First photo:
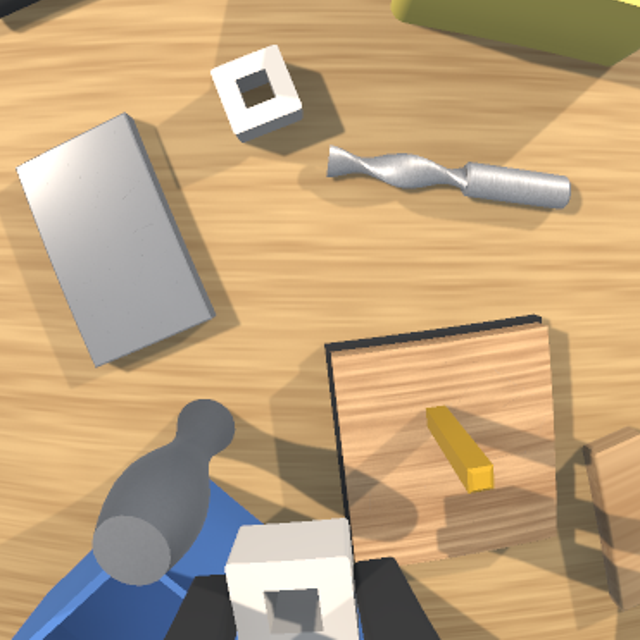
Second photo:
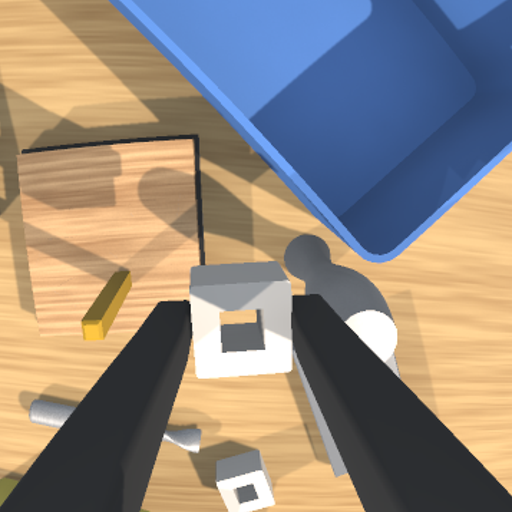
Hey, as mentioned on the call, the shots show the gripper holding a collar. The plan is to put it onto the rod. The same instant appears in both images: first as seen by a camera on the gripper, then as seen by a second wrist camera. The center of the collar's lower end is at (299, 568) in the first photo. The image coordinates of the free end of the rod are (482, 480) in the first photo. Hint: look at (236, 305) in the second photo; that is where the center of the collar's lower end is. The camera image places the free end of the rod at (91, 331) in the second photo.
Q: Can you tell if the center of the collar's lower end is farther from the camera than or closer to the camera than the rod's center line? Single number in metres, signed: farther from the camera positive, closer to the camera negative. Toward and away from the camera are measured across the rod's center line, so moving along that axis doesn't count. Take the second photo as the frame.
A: -0.025
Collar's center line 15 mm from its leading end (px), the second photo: (241, 325)
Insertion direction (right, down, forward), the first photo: [0.01, 0.04, 1.00]
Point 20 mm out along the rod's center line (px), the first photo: (505, 514)
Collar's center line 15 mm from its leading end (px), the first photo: (294, 603)

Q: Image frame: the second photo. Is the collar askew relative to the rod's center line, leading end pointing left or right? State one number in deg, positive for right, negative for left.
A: -2

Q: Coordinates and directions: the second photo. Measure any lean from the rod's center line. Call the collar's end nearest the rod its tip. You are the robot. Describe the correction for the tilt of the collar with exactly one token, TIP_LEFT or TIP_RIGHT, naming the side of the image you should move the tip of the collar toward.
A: TIP_RIGHT
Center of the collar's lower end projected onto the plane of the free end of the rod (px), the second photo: (235, 291)
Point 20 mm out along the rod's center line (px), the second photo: (75, 358)
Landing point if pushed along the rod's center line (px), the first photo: (300, 543)
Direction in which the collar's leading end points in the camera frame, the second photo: [-0.12, -0.31, 0.94]
